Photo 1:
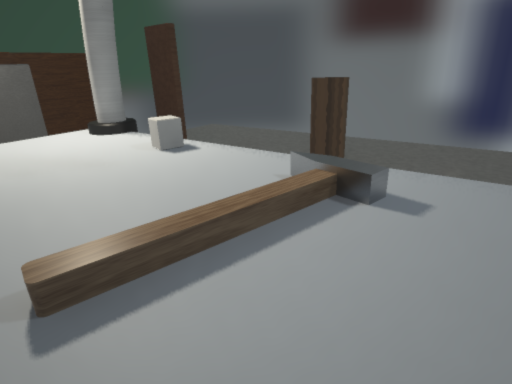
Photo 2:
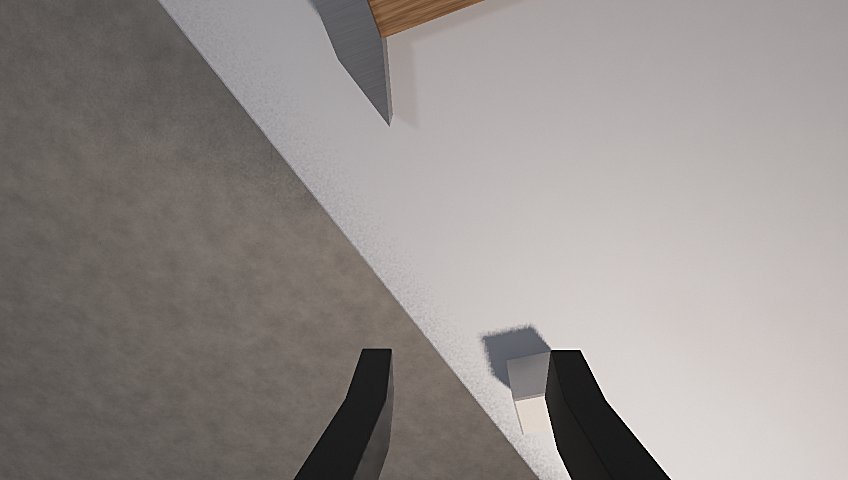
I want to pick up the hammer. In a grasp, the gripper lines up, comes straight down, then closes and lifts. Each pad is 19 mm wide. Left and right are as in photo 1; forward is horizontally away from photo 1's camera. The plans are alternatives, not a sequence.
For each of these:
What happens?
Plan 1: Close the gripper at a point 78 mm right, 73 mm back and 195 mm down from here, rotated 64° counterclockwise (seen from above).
A finger hits the hammer on the way in.
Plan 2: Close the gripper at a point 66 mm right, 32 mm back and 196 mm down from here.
It's held firmly, and lifts cleanly.
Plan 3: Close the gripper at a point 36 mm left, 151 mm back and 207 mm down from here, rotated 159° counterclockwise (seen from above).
A finger hits the hammer on the way in.
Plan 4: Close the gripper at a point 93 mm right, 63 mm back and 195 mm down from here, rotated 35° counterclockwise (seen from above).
It's held firmly, and lifts cleanly.
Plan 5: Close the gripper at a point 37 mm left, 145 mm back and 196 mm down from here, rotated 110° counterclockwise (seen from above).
It swings in the fingers, since they grip too far from its center of mass.
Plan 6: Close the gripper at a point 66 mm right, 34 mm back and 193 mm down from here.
It's held firmly, and lifts cleanly.
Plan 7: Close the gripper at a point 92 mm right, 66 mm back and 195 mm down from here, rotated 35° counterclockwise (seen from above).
It's held firmly, and lifts cleanly.
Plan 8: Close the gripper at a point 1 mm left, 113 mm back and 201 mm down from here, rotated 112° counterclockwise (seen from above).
It swings in the fingers, since they grip too far from its center of mass.
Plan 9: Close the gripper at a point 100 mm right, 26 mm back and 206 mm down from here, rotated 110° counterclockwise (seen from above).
The fingers miss it, and close on air.
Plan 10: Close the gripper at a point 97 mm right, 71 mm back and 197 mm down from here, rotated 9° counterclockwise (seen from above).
It's held firmly, and lifts cleanly.
